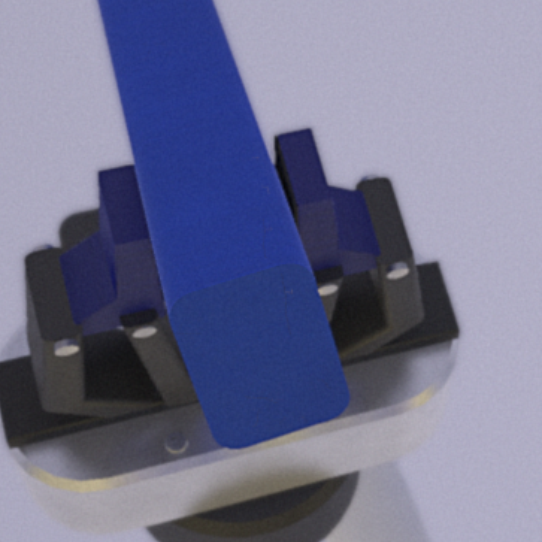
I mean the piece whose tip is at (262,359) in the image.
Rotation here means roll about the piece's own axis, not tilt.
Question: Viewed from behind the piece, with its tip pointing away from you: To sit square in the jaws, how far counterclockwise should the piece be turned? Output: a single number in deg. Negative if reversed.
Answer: 6
